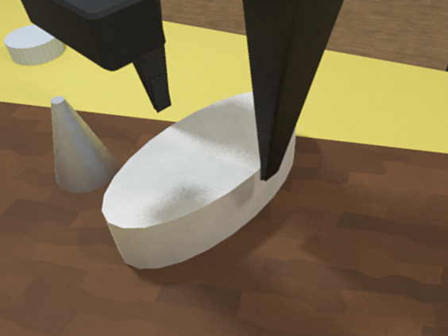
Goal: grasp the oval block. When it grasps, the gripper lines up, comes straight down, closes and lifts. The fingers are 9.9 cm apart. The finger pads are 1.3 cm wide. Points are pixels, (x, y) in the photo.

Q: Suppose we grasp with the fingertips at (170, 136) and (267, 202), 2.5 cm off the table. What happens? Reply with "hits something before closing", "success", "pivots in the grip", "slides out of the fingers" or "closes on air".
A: success
